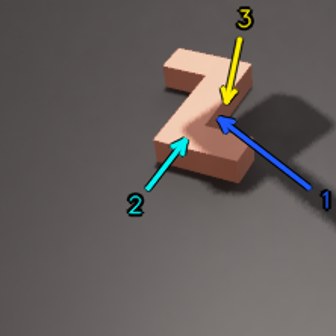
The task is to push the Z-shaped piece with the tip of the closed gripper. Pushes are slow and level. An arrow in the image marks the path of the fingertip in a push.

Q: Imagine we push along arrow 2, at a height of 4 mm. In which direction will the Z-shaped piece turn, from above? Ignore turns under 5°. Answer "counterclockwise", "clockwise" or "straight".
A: straight
